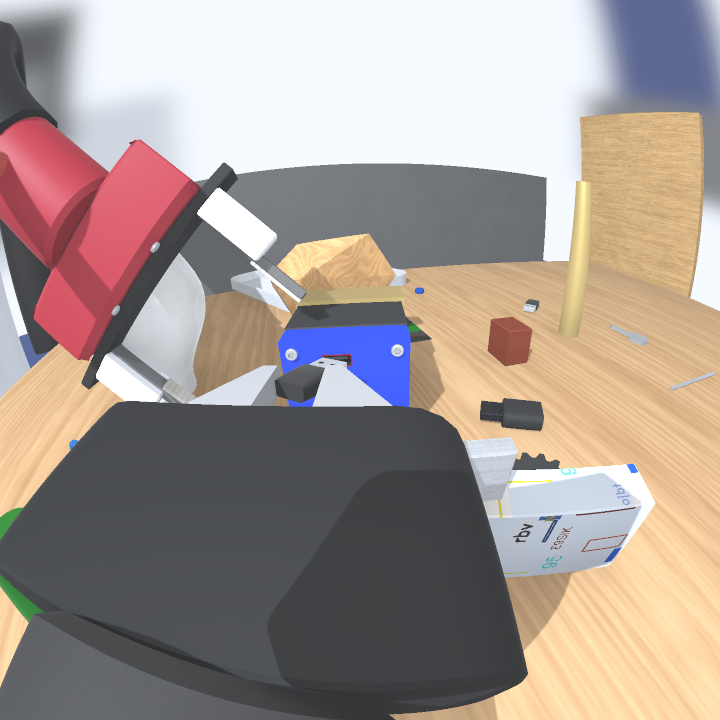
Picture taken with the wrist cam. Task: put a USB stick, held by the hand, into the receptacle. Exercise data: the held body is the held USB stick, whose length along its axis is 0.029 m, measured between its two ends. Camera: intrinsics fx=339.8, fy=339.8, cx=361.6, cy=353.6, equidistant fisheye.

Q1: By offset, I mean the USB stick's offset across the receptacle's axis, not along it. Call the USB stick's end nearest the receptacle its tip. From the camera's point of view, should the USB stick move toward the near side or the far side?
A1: Toward the far side.
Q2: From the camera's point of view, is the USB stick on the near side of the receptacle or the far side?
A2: The near side.
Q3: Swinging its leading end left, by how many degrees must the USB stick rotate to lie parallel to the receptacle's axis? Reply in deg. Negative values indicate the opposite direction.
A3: 28
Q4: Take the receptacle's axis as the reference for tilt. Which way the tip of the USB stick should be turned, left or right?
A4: It should be turned to the left.
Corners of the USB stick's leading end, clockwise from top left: (322,357), (347,362), (347,372), (322,367)
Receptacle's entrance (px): (336,360)
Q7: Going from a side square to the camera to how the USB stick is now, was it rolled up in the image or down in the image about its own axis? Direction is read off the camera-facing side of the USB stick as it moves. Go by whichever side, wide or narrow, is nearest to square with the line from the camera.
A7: Down
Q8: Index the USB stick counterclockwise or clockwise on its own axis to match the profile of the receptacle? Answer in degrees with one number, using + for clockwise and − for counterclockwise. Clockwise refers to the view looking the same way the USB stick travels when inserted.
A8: -1
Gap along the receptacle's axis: 9.0 mm
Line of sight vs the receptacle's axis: 28°
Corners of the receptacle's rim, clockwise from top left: (322,356), (350,355), (351,365), (323,366)
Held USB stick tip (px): (334,364)
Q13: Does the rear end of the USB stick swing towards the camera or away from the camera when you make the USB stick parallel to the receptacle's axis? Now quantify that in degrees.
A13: 1° away
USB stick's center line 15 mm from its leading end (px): (313,377)
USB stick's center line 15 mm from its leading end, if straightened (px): (330,383)
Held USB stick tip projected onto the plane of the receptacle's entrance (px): (336,355)
